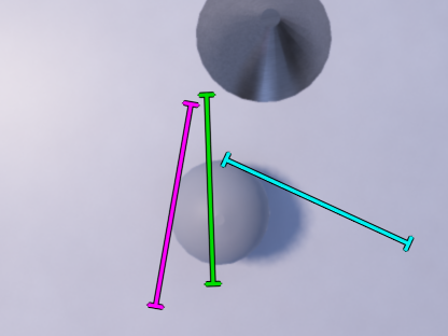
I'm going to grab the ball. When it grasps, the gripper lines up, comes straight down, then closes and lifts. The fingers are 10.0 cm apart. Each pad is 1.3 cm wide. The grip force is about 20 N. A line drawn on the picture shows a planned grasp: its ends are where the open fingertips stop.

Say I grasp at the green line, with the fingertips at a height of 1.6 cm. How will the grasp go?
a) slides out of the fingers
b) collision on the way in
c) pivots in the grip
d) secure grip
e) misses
d
